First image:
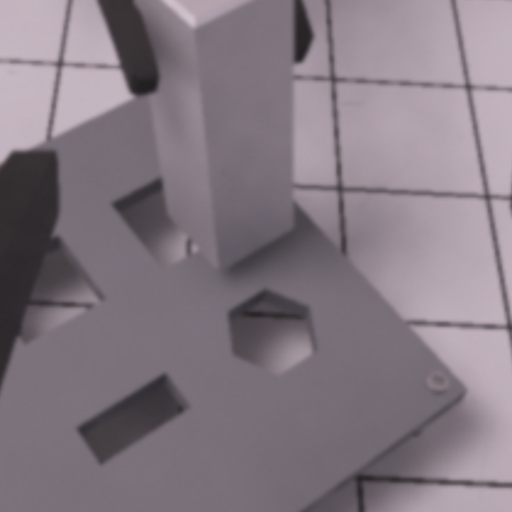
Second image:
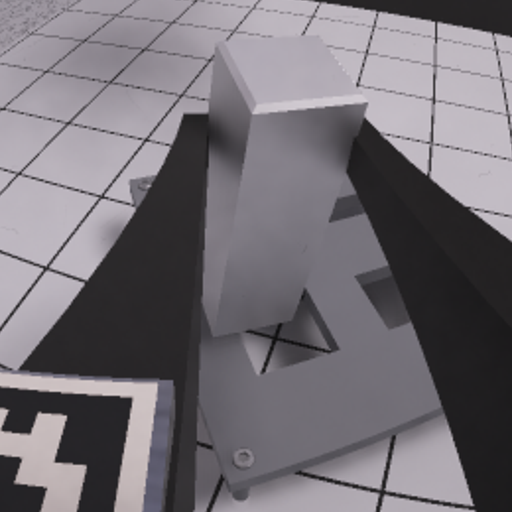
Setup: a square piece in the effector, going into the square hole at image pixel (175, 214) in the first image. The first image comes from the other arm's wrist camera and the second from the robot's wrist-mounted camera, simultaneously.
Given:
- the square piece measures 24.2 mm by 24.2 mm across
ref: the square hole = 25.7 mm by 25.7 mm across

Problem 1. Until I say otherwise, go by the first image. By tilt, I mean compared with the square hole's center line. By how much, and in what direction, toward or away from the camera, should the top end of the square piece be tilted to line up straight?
4° toward the camera
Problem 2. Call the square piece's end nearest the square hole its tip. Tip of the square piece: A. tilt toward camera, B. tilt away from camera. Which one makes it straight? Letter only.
B
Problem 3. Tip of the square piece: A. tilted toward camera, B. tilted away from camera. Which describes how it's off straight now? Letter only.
A
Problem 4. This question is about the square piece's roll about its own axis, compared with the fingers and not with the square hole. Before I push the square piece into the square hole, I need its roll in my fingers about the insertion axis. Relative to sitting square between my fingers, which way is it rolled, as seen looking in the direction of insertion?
Counterclockwise
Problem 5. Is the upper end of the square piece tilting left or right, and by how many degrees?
Left, 7 degrees
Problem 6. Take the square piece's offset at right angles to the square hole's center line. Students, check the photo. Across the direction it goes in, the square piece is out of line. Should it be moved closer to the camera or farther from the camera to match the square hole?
Farther
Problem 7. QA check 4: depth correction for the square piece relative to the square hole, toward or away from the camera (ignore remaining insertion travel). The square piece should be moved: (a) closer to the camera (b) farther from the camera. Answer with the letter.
b
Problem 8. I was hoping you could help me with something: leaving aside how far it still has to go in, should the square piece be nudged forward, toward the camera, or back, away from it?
back
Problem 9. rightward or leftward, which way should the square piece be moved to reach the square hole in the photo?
leftward
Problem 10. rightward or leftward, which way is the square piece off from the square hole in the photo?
rightward
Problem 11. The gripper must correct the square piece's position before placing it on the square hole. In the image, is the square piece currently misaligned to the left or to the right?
To the right
